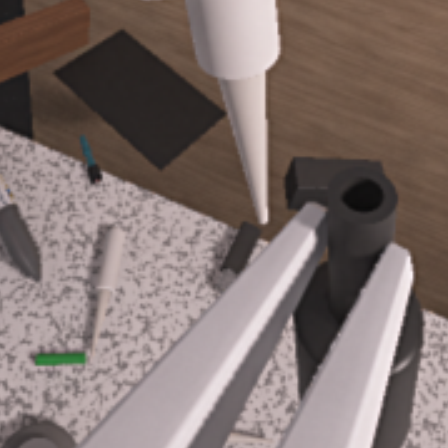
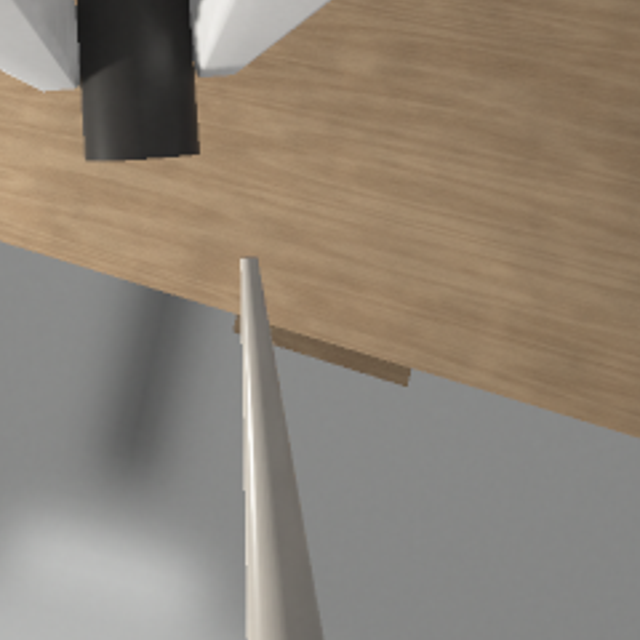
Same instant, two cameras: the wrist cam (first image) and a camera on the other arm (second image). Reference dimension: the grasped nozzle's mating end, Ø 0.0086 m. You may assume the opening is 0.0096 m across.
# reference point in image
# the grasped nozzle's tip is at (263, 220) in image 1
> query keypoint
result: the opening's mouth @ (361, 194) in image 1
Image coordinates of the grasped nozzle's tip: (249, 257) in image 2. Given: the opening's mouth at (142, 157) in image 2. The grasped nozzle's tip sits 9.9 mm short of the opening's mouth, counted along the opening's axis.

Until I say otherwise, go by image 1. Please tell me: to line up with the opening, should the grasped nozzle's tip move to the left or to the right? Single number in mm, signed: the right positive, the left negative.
21.0
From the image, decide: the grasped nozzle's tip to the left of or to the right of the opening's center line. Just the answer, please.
left
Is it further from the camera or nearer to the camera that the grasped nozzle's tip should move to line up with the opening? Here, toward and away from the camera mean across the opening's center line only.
further
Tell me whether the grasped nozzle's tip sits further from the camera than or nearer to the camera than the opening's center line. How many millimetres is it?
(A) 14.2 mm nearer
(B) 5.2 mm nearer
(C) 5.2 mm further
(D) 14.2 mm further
A
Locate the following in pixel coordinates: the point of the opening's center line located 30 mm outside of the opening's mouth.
(365, 98)
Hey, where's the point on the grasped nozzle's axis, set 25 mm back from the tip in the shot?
(250, 136)
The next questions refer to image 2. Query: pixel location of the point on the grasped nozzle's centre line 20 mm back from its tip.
(268, 465)
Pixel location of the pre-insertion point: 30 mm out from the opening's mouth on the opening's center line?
(157, 385)
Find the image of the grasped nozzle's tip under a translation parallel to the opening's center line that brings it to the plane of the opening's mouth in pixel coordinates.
(241, 158)
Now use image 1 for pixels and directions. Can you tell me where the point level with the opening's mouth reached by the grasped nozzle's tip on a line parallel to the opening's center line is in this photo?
(266, 248)
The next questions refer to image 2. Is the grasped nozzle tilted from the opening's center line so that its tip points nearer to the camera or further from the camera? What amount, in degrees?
1 degree further
